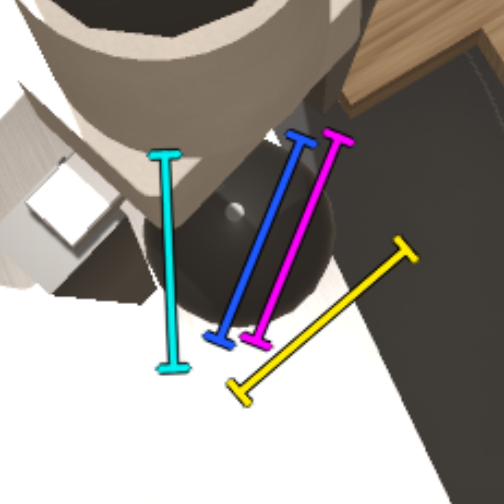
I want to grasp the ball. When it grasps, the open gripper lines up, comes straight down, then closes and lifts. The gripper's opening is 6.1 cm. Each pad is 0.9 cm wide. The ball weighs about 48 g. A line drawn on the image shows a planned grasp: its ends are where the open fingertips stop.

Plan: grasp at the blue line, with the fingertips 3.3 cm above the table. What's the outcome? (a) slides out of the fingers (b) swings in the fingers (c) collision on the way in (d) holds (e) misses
d
